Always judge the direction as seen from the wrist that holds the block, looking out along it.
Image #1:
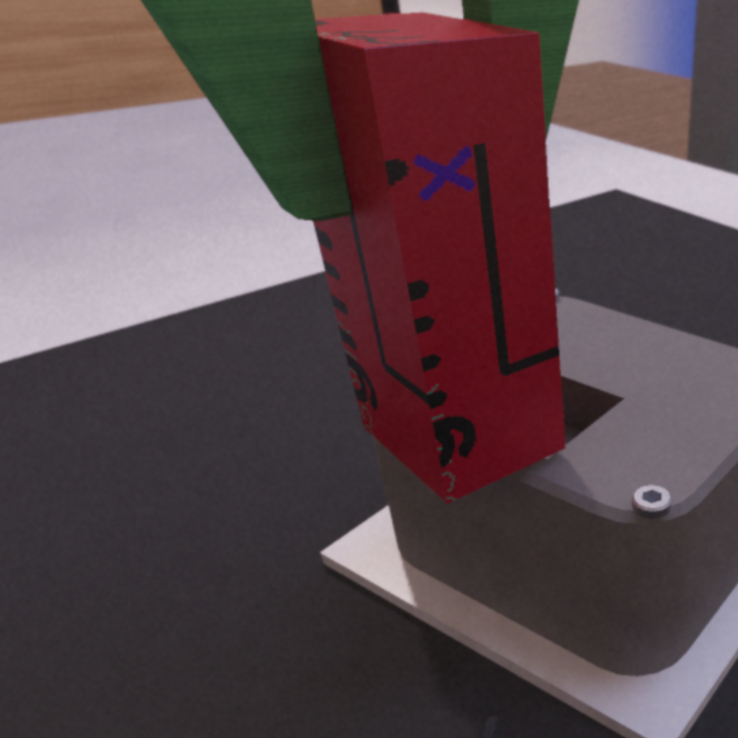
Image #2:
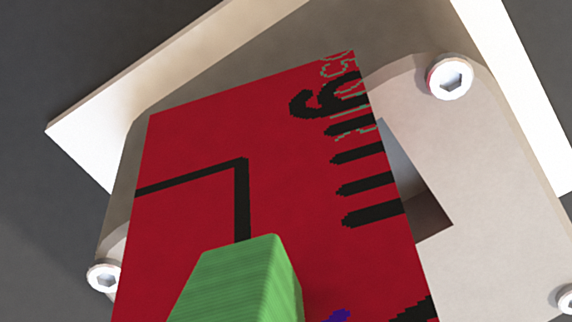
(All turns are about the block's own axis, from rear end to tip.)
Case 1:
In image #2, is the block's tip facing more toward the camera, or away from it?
away
